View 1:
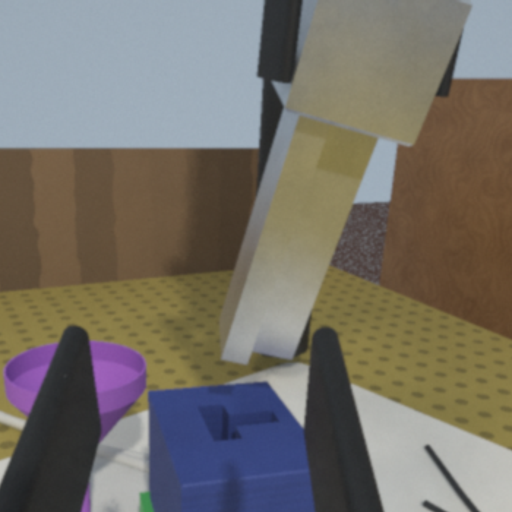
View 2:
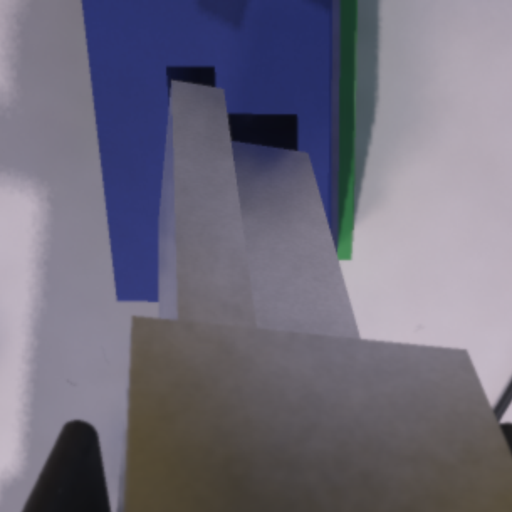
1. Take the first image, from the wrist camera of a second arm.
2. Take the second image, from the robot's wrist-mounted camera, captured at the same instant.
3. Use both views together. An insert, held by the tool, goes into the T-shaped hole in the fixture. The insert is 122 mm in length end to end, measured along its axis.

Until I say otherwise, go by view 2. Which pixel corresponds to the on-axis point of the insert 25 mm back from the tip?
[244, 224]
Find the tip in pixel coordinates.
[235, 162]
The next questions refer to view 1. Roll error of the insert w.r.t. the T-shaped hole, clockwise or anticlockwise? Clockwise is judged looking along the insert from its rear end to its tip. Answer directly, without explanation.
clockwise
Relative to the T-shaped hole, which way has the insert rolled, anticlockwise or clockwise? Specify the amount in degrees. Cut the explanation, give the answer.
11° clockwise
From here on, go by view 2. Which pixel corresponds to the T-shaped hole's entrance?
[234, 136]
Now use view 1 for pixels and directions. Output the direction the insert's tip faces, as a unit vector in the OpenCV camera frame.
[-0.27, 0.81, 0.52]
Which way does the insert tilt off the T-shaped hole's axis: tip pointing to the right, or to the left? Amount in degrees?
14° left
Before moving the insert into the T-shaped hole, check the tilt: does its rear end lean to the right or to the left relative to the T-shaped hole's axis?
right
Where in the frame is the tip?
[255, 346]
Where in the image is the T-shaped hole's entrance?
[241, 419]
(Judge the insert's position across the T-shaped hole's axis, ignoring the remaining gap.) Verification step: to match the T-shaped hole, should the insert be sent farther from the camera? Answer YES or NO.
NO
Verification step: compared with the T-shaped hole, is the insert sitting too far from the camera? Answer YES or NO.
YES
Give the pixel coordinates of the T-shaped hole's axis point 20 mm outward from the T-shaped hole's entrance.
[243, 371]
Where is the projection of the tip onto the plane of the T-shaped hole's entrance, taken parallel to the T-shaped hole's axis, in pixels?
[251, 418]
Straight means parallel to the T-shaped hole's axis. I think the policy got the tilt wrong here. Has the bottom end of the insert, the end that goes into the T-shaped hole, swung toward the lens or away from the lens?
away
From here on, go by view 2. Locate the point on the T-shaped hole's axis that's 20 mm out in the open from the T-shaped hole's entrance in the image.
[221, 152]
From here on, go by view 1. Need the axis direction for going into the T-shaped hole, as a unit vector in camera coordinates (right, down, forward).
[-0.04, 0.92, 0.38]
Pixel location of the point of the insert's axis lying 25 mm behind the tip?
[276, 287]
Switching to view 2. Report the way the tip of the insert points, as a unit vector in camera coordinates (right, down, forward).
[-0.15, -0.68, 0.72]
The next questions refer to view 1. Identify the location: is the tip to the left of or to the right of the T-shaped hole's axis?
right
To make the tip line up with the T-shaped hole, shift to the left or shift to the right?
left
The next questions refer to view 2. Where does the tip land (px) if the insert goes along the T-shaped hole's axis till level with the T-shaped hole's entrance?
[253, 136]
